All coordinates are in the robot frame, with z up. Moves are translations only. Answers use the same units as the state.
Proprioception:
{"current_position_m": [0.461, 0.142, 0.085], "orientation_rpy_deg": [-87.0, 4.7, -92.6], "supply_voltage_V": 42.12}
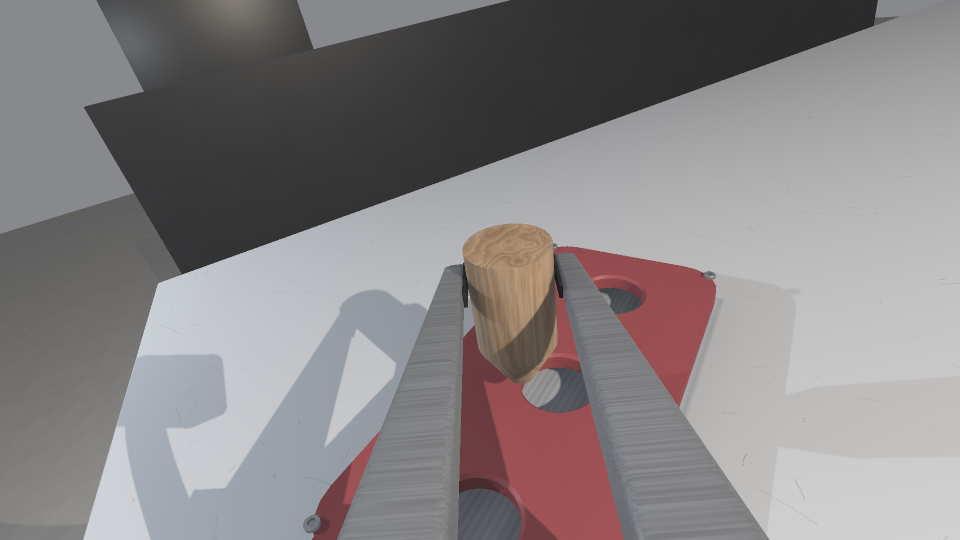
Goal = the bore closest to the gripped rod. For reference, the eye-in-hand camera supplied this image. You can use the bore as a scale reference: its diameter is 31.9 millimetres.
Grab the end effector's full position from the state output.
[0.461, 0.142, 0.085]
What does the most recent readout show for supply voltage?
42.12 V
